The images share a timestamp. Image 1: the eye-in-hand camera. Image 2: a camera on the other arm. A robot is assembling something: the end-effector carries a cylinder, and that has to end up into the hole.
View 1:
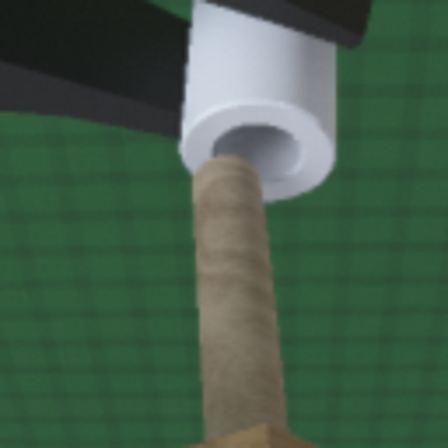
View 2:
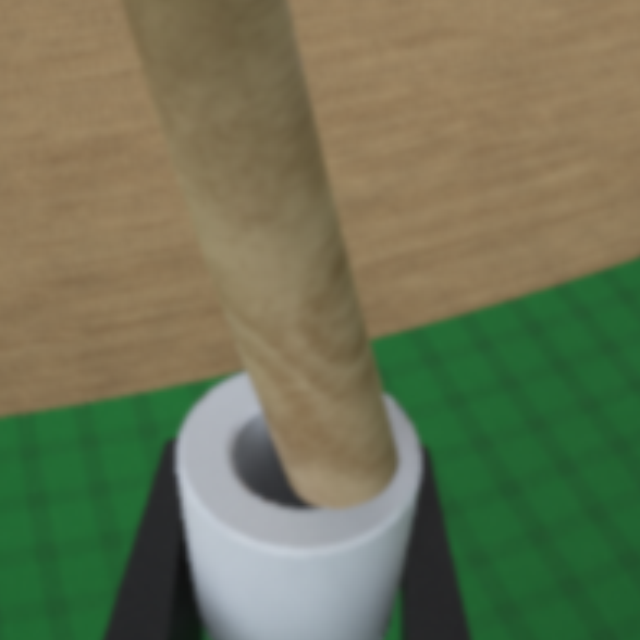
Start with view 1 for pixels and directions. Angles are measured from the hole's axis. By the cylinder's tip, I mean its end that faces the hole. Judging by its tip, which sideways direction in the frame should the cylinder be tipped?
Right

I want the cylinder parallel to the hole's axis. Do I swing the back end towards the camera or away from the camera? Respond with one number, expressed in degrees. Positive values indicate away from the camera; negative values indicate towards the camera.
12

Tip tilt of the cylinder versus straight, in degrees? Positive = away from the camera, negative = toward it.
+12°

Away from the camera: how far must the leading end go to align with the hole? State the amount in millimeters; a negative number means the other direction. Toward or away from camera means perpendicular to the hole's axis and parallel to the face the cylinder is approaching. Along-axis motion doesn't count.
-2.2

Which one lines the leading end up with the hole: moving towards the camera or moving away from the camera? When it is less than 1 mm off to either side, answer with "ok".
towards

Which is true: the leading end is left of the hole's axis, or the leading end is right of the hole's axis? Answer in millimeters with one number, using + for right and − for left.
-3.4
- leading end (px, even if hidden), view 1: (226, 179)
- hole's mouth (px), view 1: (258, 154)
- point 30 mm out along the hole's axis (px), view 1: (246, 391)
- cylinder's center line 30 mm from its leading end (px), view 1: (242, 380)
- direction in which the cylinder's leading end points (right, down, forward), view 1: [0.00, -0.73, 0.69]
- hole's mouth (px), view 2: (299, 450)
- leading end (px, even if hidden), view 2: (344, 467)
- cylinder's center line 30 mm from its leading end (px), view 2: (235, 112)
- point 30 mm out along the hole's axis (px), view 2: (311, 116)
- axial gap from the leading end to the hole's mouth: 1.9 mm
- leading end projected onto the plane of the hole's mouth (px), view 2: (343, 482)
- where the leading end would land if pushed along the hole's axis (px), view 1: (227, 166)

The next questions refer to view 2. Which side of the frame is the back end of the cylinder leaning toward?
Left

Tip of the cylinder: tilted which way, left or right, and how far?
13° to the right
